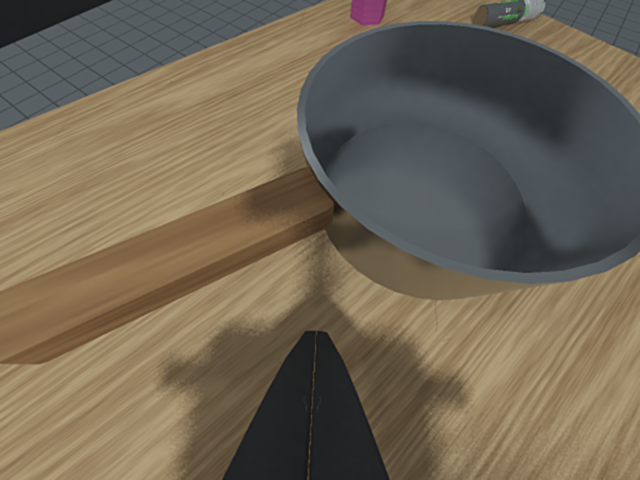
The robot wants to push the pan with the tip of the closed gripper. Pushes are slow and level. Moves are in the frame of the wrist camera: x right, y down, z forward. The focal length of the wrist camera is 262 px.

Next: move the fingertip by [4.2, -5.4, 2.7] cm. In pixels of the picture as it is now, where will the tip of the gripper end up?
[400, 209]

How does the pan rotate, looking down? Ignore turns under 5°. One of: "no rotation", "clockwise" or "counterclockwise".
no rotation
